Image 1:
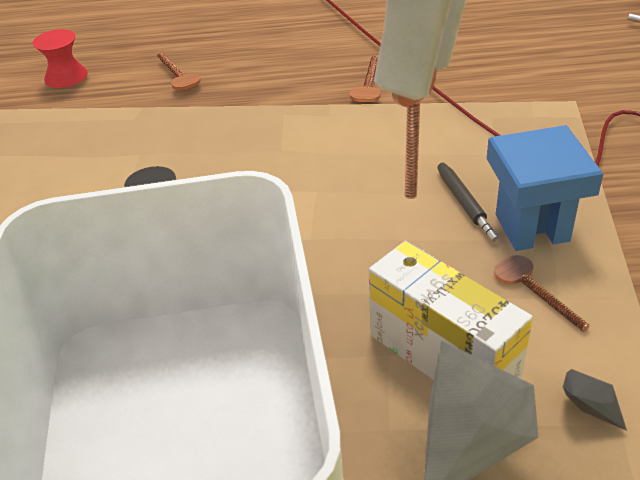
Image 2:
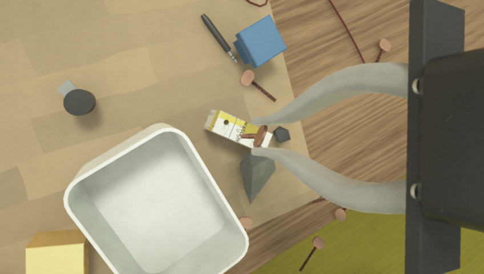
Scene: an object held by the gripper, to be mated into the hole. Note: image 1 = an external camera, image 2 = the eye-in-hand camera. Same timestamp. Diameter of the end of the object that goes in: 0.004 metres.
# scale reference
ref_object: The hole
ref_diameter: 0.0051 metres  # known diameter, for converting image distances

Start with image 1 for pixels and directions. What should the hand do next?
Tilt the object's back end 5° closer to the camera, pivoting on its tip. Move the object 9 mm farther from the camera. Then push it straight in.
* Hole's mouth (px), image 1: (409, 261)
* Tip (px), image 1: (410, 196)
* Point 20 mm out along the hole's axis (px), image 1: (410, 219)
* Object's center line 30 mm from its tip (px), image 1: (413, 110)
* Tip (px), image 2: (242, 136)
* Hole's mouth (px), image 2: (226, 122)
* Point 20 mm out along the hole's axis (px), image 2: (233, 123)
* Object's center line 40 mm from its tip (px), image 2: (260, 136)
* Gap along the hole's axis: 37 mm
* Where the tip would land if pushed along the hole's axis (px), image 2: (228, 132)
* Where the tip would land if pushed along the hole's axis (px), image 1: (409, 279)
